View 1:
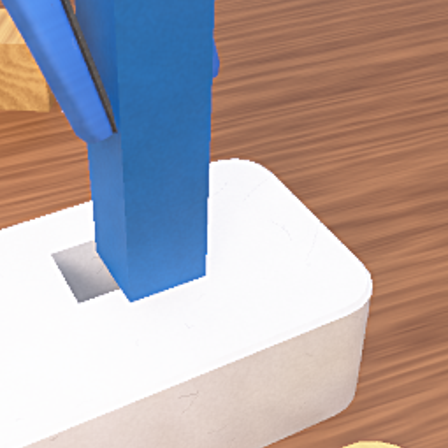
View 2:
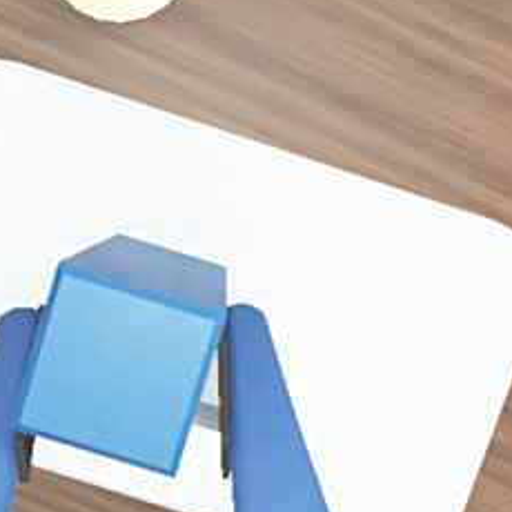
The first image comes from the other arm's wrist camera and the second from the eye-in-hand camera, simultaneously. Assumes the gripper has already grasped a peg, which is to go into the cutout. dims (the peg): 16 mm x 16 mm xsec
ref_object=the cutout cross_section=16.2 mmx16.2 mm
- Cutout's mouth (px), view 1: [101, 264]
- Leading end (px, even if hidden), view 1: [150, 266]
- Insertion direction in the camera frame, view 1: [0.04, 0.76, 0.64]
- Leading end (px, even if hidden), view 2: [156, 303]
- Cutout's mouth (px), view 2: [189, 366]
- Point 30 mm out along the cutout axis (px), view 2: [186, 410]
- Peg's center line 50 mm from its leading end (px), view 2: [129, 350]
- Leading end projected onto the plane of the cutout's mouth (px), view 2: [157, 300]
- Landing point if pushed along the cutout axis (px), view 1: [151, 276]
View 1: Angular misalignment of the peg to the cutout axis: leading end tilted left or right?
Left
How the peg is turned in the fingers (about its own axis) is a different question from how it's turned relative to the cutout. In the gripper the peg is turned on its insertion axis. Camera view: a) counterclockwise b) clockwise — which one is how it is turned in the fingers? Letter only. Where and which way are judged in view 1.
b
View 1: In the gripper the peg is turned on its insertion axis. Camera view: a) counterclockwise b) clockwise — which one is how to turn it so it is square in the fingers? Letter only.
a
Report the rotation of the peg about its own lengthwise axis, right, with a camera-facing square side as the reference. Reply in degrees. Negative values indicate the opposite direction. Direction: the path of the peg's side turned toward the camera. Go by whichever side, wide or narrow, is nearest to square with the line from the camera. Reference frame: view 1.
+24.5
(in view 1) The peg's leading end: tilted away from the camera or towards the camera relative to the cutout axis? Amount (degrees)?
Away, 0.6 degrees
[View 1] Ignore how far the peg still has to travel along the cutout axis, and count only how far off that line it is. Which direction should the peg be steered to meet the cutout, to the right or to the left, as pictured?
It should be steered to the left.
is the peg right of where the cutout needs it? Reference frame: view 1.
yes
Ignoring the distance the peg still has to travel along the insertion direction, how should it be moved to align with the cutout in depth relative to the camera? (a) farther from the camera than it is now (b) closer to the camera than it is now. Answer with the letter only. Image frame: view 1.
a
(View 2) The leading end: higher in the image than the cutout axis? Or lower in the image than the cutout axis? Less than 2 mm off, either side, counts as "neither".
Higher
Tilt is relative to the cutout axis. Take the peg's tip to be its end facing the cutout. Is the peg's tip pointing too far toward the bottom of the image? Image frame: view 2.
Yes
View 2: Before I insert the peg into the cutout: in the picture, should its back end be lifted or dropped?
Dropped
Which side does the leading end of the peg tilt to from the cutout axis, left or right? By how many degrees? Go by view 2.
Right, 1.2 degrees
